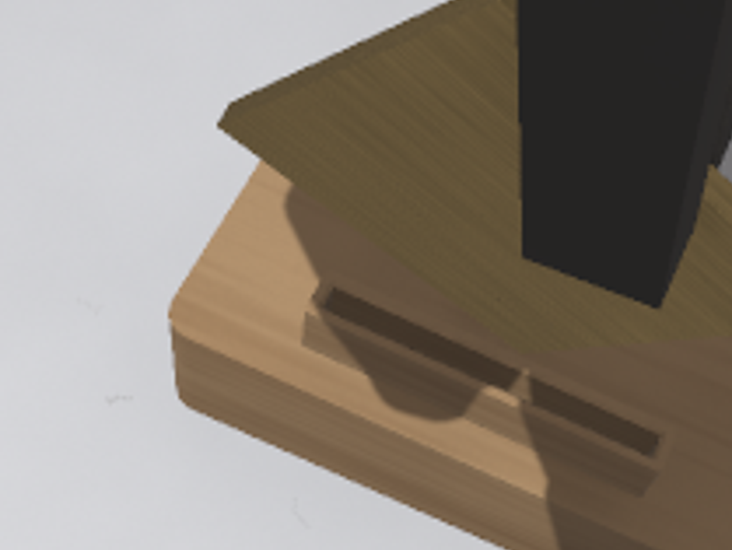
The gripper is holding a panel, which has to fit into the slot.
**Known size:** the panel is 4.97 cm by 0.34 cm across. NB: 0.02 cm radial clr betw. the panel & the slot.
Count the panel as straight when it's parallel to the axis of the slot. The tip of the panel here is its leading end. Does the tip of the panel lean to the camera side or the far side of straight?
It leans to the far side, by 13.1°.
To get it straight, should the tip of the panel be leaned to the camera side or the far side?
Lean it 13.1° to the camera side.
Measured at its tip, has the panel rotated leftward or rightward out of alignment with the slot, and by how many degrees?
Leftward, 30.3°
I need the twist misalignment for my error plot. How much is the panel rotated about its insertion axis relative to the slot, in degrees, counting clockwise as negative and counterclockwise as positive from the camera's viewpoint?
2.2°
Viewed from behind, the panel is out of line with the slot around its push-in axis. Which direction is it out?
Counterclockwise
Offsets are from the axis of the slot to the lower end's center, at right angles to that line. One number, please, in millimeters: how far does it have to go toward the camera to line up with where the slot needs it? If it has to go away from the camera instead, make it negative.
+3.6 mm
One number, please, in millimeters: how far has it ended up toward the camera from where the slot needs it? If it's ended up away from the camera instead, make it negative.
-3.6 mm
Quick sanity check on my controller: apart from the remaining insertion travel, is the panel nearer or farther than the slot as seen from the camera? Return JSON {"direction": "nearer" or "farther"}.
{"direction": "farther"}
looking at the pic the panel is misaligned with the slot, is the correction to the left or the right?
to the right
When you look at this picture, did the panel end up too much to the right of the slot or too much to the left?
left
